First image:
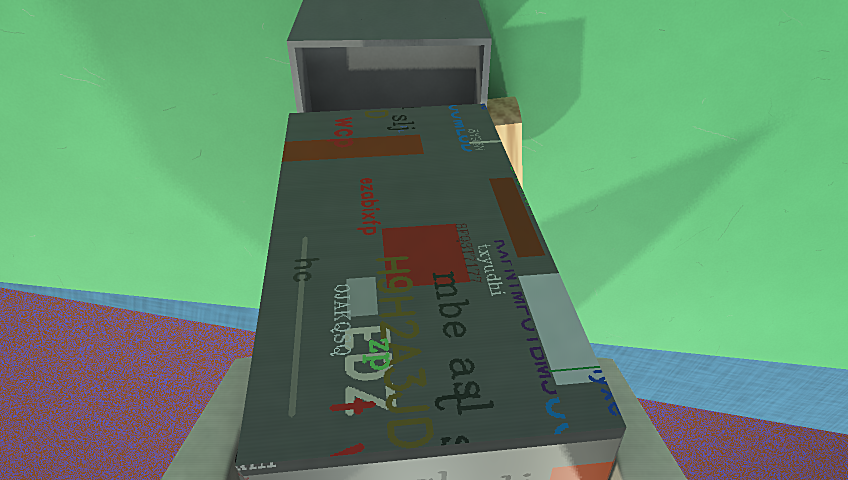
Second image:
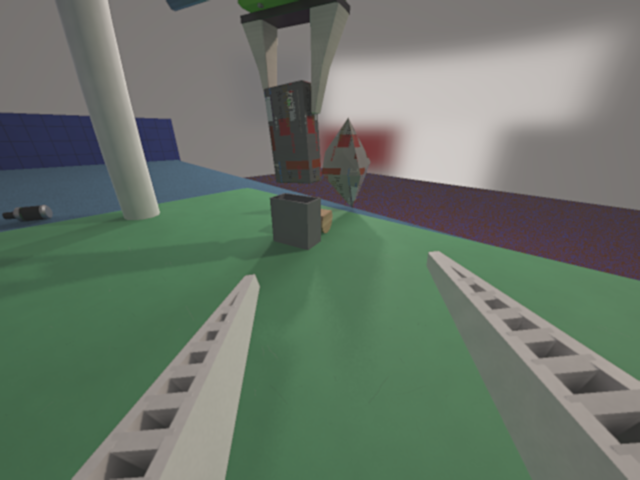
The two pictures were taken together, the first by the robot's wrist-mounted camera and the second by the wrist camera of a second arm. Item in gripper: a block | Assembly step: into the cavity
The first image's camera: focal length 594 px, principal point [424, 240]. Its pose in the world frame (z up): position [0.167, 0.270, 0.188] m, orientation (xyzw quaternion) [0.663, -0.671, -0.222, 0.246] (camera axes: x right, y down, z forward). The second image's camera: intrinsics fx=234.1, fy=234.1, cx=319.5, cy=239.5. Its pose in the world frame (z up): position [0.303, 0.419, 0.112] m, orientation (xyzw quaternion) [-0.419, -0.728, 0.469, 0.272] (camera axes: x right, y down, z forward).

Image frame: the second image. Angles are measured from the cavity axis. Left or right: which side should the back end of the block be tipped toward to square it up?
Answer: Right
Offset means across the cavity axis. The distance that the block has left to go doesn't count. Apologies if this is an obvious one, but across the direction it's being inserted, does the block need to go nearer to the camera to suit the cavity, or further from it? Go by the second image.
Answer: nearer
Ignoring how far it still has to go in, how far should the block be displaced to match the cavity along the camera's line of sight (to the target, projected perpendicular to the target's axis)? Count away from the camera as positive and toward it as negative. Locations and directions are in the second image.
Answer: -5 mm
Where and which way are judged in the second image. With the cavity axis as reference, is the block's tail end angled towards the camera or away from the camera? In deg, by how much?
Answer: 2 deg away
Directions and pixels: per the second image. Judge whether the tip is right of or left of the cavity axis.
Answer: right
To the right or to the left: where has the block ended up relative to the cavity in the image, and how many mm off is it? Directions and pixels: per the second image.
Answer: To the right, 4 mm
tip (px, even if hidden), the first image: [389, 150]
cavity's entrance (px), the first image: [391, 93]
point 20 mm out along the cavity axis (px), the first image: [390, 132]
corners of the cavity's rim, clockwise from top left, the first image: [294, 47], [484, 45], [478, 134], [306, 137]
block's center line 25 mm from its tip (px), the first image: [398, 212]
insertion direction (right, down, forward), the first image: [-0.04, -0.62, 0.78]
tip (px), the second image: [298, 181]
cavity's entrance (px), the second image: [295, 197]
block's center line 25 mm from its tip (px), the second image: [296, 156]
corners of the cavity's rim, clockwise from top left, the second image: [271, 197], [285, 193], [318, 198], [306, 203]
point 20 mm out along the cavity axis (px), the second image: [294, 178]
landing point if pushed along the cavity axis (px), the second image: [299, 196]
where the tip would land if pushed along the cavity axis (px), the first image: [390, 118]
